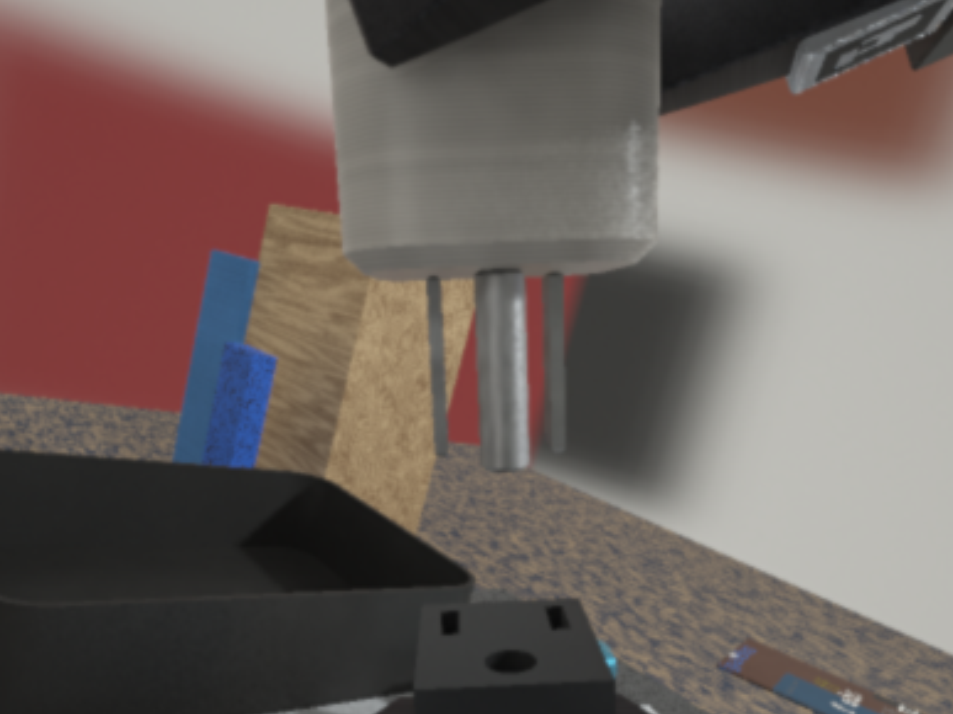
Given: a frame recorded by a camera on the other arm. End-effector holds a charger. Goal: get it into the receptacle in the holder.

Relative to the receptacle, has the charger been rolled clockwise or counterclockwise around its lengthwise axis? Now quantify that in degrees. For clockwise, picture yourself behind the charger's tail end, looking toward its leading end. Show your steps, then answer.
Across its leading end, its midline runs from (434, 460) to (568, 455)
Matched to the receptacle, that would run from (434, 460) to (568, 455)
So it's rolled about 0°
Answer: 0°
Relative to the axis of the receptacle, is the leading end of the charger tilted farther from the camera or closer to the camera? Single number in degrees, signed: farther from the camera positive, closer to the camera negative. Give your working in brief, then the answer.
Leading end at (501, 458)
30 mm back along its center line: (492, 155)
If it were straight, that would be at (492, 155)
The difference has a component of 0.1 px farther from the camera
At about 1.99 px/mm, that's 0.1 / 1.99 = 0.1 mm
Its tail end leans asin(0.1 / 30) = 0° that way
Answer: 0
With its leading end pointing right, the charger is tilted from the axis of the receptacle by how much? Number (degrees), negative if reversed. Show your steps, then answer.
Leading end at (501, 458)
30 mm back along its center line: (492, 155)
If it were straight, that would be at (492, 155)
The difference has a component of 0.0 px left
At about 10.27 px/mm, that's 0.0 / 10.27 = 0.0 mm
Its tail end leans asin(0.0 / 30) = 0° that way
Answer: 0
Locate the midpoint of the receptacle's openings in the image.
(506, 637)
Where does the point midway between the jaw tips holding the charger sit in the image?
(440, 81)
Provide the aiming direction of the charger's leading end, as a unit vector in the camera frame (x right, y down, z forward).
[0.04, 0.98, 0.21]
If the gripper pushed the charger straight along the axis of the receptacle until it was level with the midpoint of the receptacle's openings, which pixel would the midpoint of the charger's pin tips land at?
(507, 637)
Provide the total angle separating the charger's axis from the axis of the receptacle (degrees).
0
